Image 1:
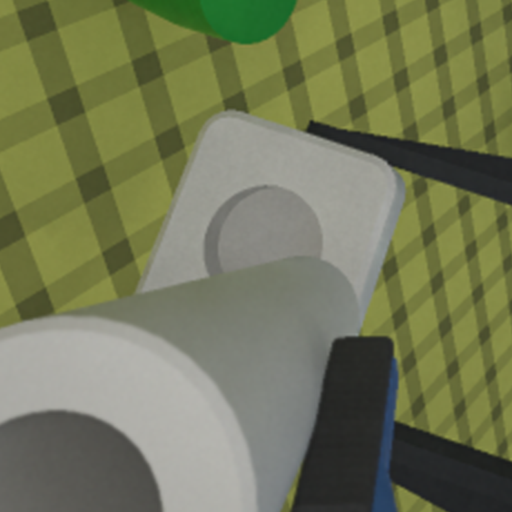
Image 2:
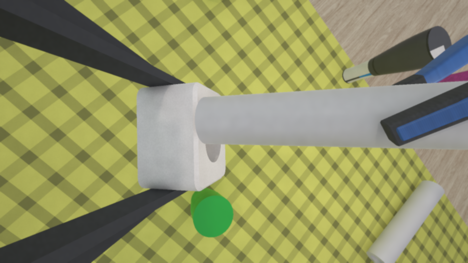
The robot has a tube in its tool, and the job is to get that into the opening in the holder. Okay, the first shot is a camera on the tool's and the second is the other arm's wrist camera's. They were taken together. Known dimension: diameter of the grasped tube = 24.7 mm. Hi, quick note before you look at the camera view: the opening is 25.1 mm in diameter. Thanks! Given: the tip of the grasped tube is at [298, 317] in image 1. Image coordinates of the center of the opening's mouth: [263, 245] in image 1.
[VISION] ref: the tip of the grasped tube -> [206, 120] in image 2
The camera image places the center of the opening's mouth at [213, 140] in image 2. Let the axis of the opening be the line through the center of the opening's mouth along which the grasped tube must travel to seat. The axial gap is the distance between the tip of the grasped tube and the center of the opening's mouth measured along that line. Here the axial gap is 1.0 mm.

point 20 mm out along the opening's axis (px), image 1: [238, 248]
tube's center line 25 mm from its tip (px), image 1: [282, 331]
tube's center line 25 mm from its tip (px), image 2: [252, 119]
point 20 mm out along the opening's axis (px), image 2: [247, 140]
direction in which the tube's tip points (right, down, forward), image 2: [-0.94, 0.00, 0.33]
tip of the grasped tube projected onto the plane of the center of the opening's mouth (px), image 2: [204, 120]
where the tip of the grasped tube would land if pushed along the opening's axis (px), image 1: [299, 317]

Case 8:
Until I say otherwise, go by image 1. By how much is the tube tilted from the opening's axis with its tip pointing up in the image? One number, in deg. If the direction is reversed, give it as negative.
0

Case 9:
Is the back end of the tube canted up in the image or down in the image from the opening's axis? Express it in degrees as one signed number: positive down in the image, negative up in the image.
0

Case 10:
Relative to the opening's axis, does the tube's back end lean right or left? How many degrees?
4° right

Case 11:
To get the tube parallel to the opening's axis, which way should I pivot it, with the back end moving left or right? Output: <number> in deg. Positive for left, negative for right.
4

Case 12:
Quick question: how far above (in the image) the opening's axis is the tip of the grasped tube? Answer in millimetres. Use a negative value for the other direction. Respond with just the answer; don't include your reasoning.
-14
